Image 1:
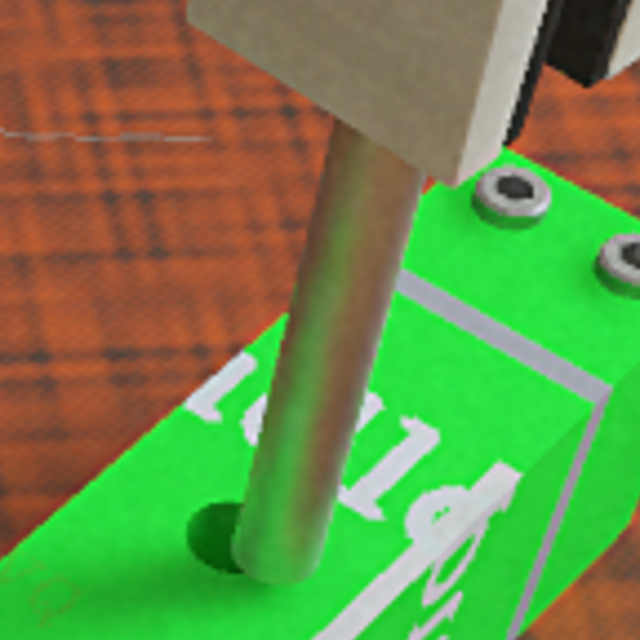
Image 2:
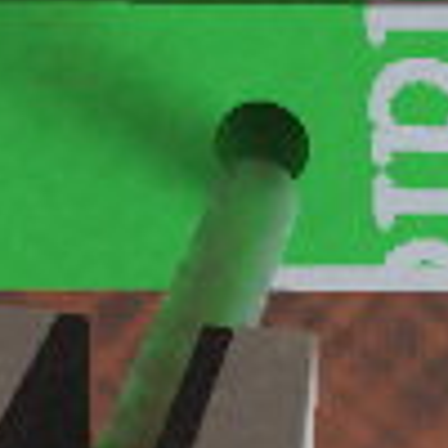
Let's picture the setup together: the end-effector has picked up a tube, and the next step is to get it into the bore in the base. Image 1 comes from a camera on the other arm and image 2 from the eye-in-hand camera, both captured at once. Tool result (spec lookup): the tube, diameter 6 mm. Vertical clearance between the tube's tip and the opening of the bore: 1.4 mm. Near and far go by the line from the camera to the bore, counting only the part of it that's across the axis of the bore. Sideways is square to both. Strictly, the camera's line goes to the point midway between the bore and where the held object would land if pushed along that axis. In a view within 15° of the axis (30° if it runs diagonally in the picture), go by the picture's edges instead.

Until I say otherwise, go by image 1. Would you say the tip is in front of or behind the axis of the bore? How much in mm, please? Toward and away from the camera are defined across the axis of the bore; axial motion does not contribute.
in front, 1.9 mm
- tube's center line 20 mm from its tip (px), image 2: [213, 306]
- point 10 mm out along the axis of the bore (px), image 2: [241, 195]
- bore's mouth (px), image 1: [234, 537]
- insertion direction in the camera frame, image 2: [-0.03, -0.46, 0.89]
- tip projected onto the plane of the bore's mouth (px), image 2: [259, 191]
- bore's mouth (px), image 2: [262, 145]
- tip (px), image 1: [276, 552]
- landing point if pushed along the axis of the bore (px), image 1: [272, 566]
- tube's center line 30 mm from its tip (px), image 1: [365, 207]
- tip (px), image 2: [256, 198]
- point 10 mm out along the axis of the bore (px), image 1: [261, 433]
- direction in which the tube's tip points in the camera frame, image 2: [-0.03, -0.45, 0.89]
